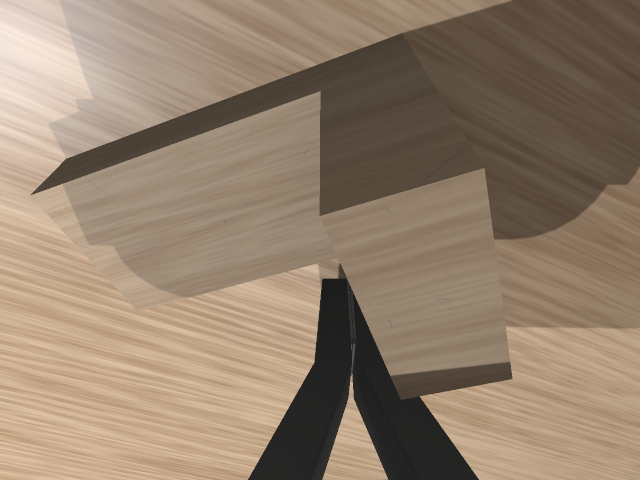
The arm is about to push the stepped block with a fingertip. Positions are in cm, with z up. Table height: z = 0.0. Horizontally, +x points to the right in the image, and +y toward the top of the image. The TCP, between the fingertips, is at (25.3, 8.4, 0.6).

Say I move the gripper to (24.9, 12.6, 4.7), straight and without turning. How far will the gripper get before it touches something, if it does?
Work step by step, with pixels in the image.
Path of the gripper's tip: (347, 298) to (347, 302)
Height above the table: 0.6 cm to 4.7 cm
After 3.1 cm, a finger hits the stepped block at (401, 398).
Answer: About 3.1 cm
